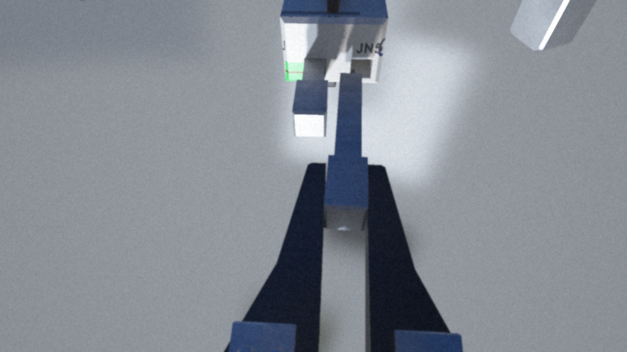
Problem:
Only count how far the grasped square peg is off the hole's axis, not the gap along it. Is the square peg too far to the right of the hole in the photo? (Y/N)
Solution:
N

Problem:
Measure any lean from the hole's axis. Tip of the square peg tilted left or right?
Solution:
Right

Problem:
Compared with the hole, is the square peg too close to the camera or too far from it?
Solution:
Too close

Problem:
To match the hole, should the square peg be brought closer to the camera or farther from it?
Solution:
Farther

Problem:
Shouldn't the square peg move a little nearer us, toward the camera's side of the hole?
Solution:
No
